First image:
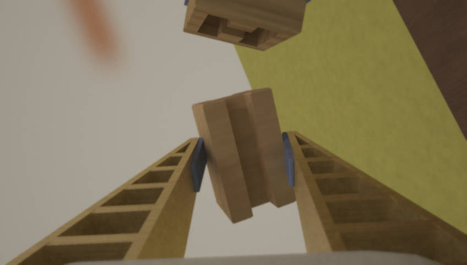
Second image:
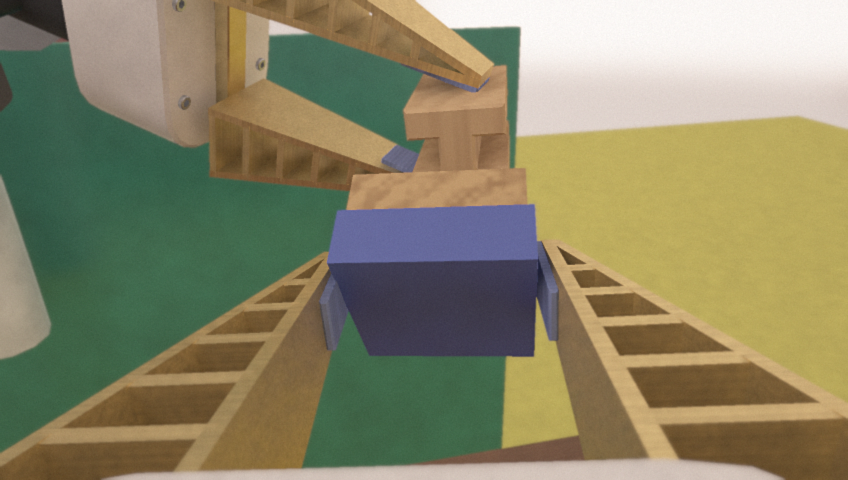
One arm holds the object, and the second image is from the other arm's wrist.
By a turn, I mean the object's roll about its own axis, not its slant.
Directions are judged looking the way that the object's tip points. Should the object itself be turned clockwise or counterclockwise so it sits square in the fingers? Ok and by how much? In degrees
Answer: 20 degrees counterclockwise

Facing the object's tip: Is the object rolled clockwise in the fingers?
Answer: no

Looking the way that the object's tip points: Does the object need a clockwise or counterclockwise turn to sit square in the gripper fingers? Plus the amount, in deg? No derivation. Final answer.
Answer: 20 degrees counterclockwise
